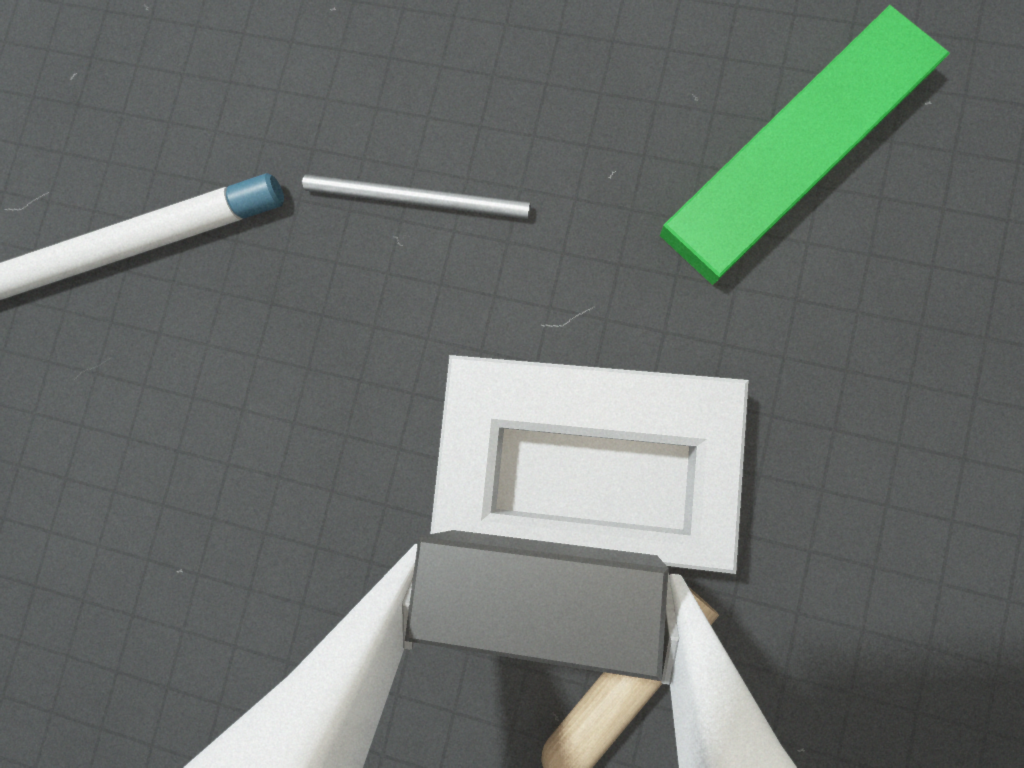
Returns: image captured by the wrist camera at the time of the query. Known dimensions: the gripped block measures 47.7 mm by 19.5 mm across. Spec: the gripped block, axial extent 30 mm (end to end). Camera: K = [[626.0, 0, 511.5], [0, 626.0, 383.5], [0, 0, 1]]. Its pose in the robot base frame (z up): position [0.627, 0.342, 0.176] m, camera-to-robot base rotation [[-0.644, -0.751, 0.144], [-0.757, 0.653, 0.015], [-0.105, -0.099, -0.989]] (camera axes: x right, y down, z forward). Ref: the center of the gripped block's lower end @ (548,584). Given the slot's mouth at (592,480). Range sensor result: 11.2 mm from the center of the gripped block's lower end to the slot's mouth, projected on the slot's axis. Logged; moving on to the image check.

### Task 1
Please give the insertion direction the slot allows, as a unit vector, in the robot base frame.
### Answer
[0.00, 0.00, -1.00]
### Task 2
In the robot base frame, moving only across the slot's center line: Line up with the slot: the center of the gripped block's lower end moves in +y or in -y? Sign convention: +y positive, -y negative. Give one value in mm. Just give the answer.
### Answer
-23
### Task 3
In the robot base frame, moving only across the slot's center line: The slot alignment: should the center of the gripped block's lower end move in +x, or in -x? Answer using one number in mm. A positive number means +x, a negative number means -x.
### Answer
+11
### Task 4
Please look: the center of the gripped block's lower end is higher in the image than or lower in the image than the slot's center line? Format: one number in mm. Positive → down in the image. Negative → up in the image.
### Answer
+23
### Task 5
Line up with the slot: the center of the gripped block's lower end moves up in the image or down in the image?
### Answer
Up
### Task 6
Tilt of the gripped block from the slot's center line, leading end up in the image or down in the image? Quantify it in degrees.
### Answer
5° down
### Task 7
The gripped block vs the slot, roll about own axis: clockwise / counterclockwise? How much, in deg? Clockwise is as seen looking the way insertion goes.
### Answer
0°
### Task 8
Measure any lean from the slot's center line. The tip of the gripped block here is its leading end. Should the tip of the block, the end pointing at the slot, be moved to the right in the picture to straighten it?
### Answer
No
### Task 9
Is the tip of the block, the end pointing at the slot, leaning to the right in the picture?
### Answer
Yes
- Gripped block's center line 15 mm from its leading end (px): (541,594)
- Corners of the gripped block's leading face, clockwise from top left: (457,534), (652,558), (646,639), (448,610)
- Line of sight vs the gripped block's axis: 9°
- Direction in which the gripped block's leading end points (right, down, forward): [0.15, 0.18, 0.97]
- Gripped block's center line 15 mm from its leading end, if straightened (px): (545,600)
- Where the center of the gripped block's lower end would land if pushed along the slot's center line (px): (550,575)
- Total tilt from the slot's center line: 6°
